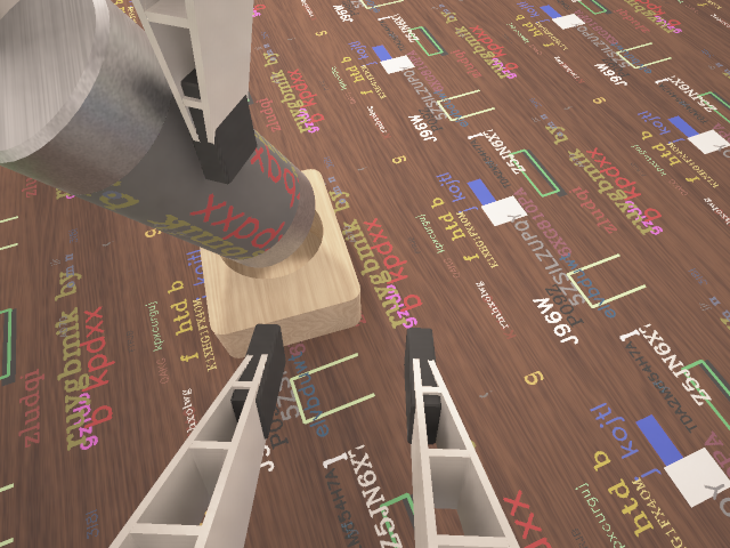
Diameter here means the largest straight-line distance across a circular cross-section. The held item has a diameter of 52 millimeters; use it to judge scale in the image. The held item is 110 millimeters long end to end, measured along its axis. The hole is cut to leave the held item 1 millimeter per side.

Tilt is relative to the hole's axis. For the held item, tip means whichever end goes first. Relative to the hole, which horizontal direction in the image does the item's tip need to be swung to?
Left

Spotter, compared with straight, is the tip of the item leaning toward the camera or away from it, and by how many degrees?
Away from the camera, 9°

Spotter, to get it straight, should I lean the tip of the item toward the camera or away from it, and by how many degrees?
Toward the camera, 9°

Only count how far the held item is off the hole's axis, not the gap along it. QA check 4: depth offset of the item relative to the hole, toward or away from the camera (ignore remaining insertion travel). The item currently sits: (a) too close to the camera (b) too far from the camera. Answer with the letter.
a

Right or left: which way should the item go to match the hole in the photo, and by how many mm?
Left, 2 mm

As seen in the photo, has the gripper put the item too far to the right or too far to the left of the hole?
It has put it too far to the right.
